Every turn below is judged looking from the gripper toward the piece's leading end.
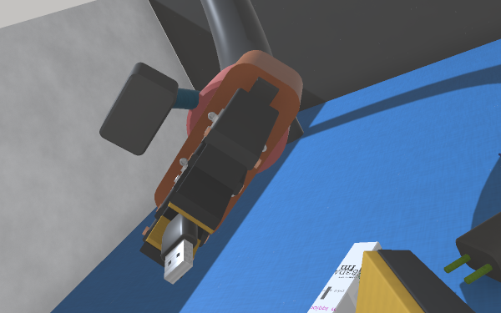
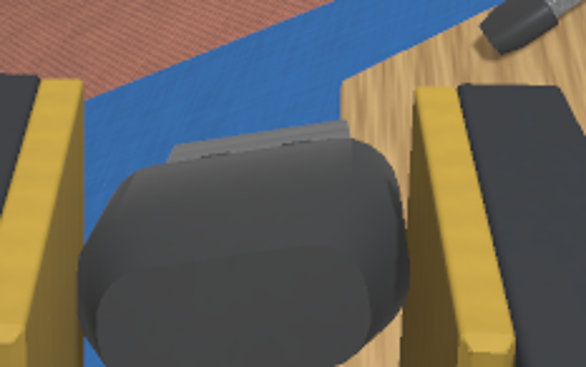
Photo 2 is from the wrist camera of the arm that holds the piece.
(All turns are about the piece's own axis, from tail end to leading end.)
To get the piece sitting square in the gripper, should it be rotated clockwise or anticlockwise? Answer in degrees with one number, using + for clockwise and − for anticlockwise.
10

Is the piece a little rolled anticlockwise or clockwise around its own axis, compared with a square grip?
Anticlockwise

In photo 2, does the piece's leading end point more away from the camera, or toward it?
Away
